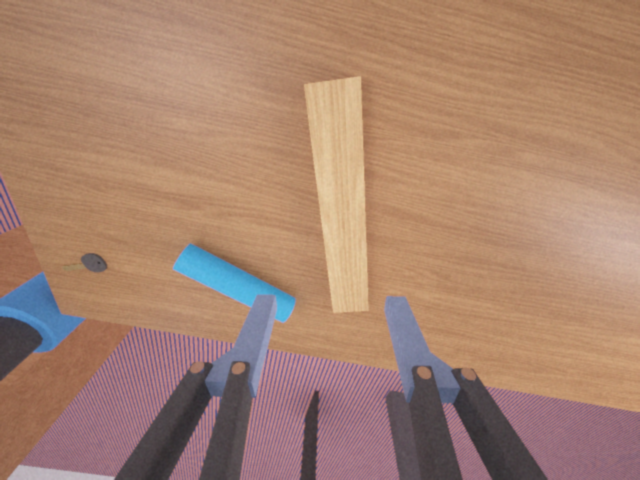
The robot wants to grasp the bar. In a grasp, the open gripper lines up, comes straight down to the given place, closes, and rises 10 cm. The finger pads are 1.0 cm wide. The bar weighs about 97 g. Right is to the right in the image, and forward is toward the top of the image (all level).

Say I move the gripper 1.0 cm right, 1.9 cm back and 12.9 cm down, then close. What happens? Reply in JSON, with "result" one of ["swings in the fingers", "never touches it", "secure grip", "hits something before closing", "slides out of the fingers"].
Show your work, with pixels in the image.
Open fingertips: [312, 221] and [369, 221]
Their height above the table: 1.0 cm
Way in: clear.
The fingers overlap it by 0.7 cm from their tips.
Width at the pads: 4.1 cm
Once gripped, the pads press on it about 5° from head-on.
Weight: about 97 g
Center of mass: [343, 219], 0.2 cm horizontally from the middle of where it's gripped
The pads can hold that.
Answer: {"result": "secure grip"}

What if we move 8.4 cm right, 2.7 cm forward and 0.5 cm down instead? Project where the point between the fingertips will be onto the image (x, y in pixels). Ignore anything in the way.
[515, 256]

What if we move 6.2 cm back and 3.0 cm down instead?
[328, 335]

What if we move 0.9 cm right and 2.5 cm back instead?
[345, 336]

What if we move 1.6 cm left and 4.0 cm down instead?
[306, 257]
